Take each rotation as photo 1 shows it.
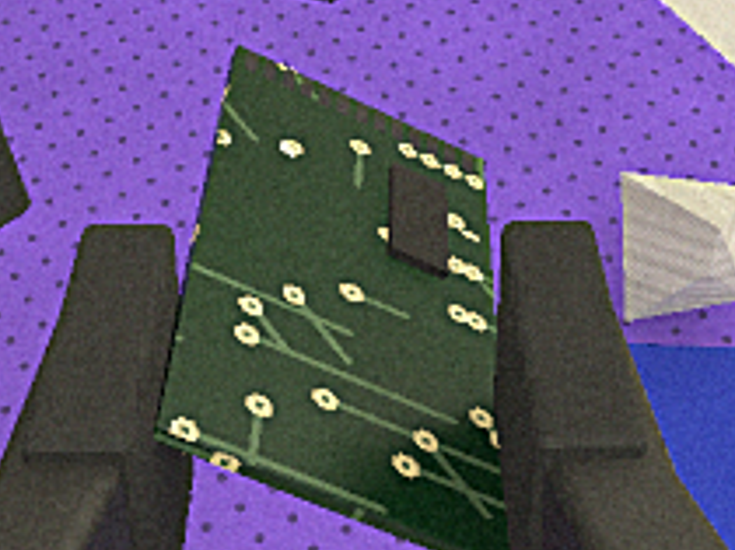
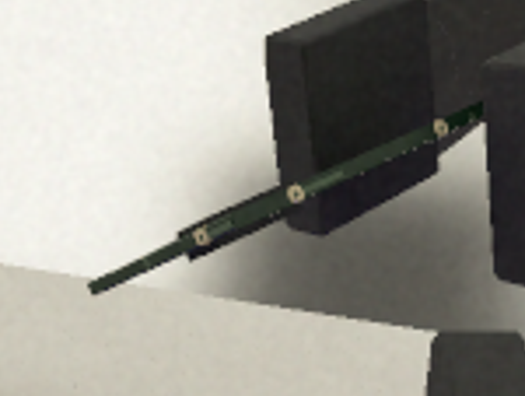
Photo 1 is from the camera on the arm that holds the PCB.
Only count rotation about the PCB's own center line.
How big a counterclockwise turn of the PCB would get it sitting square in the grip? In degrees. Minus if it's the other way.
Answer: 28
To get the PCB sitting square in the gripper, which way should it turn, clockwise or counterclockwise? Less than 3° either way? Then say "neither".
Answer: counterclockwise
